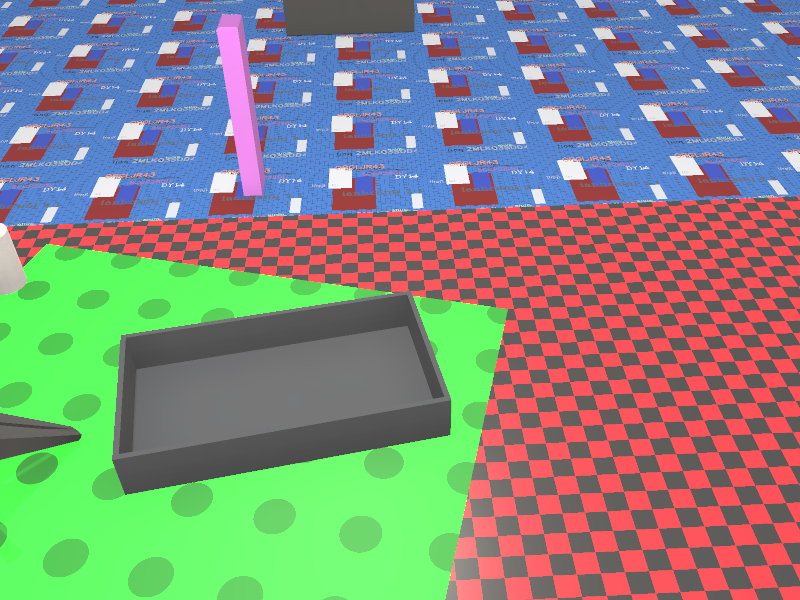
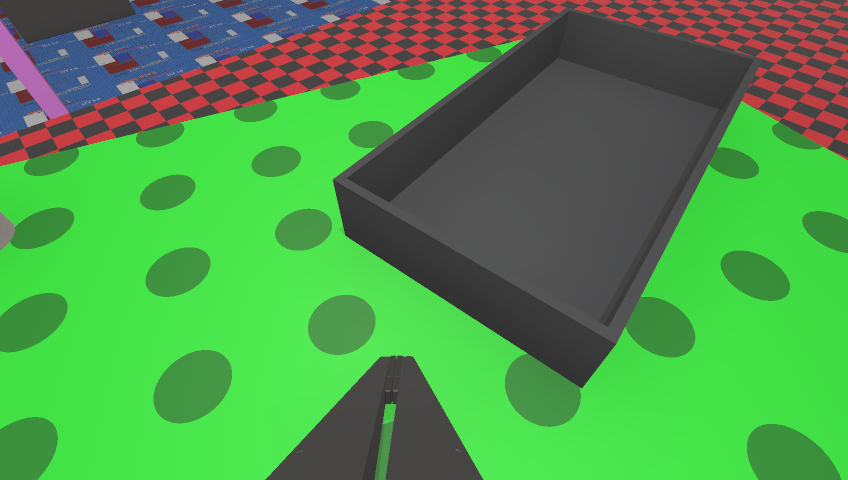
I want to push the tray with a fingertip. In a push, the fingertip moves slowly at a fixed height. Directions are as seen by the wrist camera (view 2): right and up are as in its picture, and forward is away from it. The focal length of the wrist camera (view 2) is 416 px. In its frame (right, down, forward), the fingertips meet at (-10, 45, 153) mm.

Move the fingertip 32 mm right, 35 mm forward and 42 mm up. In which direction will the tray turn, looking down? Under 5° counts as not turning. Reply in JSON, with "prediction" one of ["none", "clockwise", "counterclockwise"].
{"prediction": "none"}
